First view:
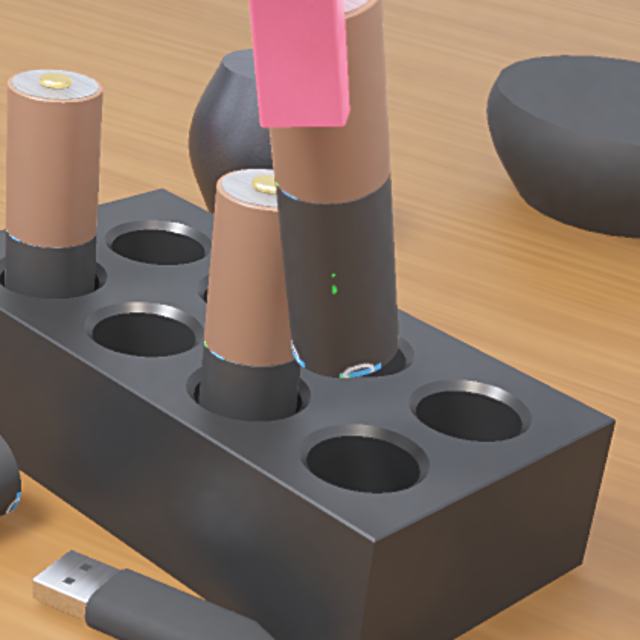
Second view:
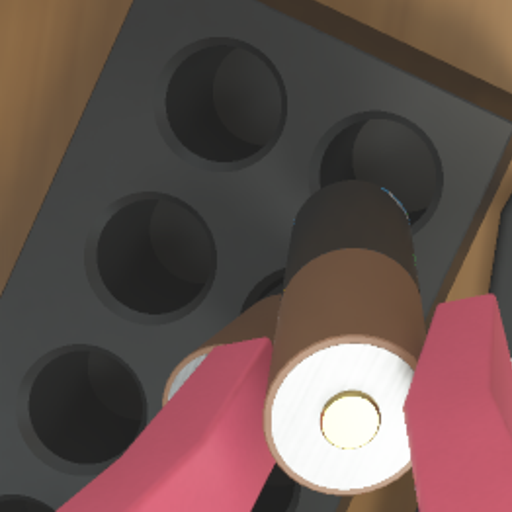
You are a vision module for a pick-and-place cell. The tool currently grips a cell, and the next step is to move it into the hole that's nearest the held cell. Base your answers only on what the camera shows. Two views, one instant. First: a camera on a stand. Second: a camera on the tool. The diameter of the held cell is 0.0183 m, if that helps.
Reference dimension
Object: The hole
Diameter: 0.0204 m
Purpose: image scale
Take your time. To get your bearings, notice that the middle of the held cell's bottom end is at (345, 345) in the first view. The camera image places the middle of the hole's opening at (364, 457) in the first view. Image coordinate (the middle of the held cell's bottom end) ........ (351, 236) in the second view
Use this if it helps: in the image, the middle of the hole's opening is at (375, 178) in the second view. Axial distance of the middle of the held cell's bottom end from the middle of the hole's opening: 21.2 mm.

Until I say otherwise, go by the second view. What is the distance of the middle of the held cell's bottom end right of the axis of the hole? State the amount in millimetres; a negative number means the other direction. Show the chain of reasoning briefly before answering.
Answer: Tip at (351, 236), hole at (375, 178)
Gap along the axis ≈ 21.2 mm
Pushed straight in, it lands at (382, 212)
Its miss has a component of 6.0 px right
Scale that way ≈ 5.77 px/mm
Offset = 6.0 / 5.77 = 1.0 mm
So: 1.0
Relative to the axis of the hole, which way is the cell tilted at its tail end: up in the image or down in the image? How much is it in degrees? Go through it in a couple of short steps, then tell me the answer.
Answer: Tip at (351, 236)
50 mm back along its center line: (350, 362)
If it were straight, that would be at (247, 319)
The difference has a component of 45.5 px down in the image
At about 8.4 px/mm, that's 45.5 / 8.4 = 5.4 mm
Its tail end leans asin(5.4 / 50) = 6° that way, so its tip points up in the image
So: Down, 6°
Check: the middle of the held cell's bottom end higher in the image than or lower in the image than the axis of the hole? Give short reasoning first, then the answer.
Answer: Tip at (351, 236), hole at (375, 178)
Gap along the axis ≈ 21.2 mm
Pushed straight in, it lands at (382, 212)
Its miss has a component of 33.8 px down in the image
Scale that way ≈ 5.78 px/mm
Offset = 33.8 / 5.78 = 5.8 mm
So: Lower
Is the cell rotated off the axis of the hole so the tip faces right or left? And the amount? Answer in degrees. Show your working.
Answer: Tip at (351, 236)
50 mm back along its center line: (350, 362)
If it were straight, that would be at (247, 319)
The difference has a component of 99.2 px right
At about 8.42 px/mm, that's 99.2 / 8.42 = 11.8 mm
Its tail end leans asin(11.8 / 50) = 14° that way, so its tip points left
So: Left, 14°
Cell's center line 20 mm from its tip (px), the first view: (338, 248)
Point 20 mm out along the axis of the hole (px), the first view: (379, 357)
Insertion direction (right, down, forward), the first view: [-0.12, 0.85, 0.52]
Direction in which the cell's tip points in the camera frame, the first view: [0.06, 0.73, 0.68]
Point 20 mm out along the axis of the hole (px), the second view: (346, 197)
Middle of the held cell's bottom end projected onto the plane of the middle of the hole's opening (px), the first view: (331, 451)
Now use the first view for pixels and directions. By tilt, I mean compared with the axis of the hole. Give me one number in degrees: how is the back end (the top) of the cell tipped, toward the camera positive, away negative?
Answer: +12°
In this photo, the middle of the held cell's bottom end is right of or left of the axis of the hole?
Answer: Left
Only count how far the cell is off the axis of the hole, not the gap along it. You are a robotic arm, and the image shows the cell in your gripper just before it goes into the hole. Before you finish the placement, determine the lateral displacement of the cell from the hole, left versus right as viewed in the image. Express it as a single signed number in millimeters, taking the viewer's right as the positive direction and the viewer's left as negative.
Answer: -5.9 mm
